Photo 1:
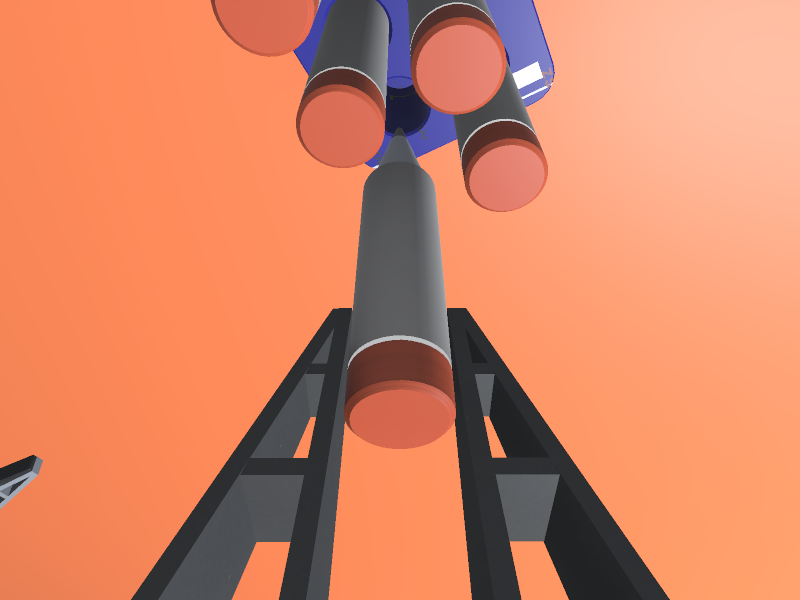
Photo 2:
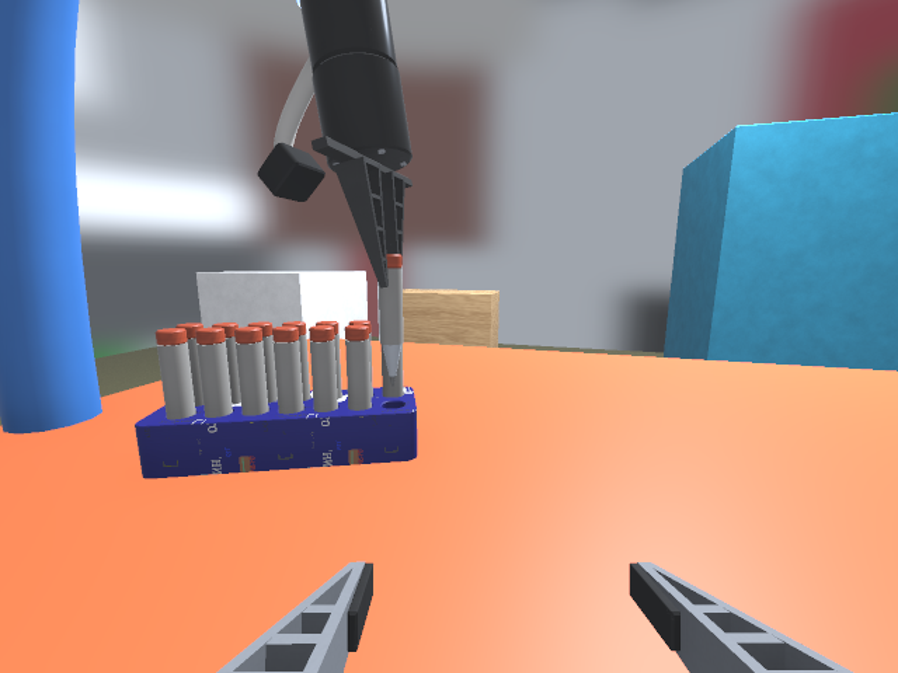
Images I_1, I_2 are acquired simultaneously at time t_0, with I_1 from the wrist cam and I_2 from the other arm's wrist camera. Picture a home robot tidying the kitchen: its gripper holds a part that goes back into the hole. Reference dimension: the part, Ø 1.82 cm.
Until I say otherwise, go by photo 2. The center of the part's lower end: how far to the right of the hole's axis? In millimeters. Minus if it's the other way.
0.2
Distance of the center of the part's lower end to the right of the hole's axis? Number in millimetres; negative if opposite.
0.2
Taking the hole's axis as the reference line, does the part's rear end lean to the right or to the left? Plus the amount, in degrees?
0°
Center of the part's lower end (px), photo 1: (399, 130)
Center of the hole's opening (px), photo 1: (399, 107)
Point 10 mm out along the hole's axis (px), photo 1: (399, 121)
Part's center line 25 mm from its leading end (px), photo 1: (399, 173)
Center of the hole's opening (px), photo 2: (393, 404)
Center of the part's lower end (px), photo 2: (392, 386)
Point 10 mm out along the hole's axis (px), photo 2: (392, 392)
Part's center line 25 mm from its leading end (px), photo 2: (392, 355)
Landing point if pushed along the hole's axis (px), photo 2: (393, 404)
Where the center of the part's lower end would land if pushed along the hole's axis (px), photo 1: (399, 108)
